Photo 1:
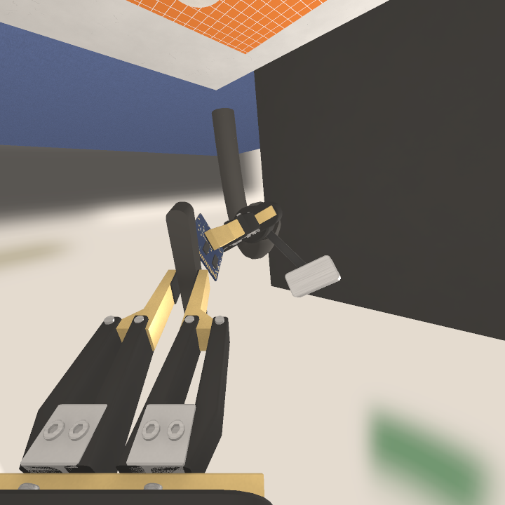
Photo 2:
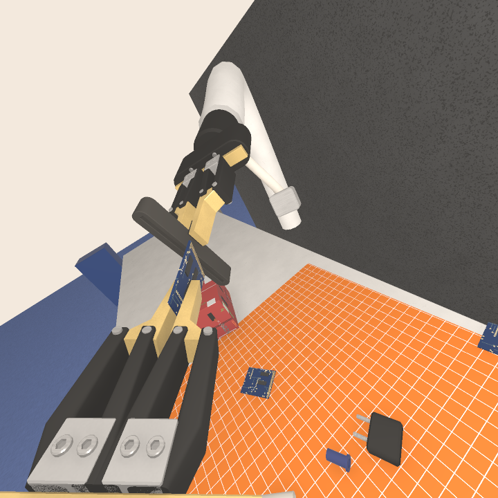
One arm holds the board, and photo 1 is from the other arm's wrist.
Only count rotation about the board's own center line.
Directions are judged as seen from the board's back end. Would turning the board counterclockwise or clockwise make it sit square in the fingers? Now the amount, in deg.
6.1° clockwise
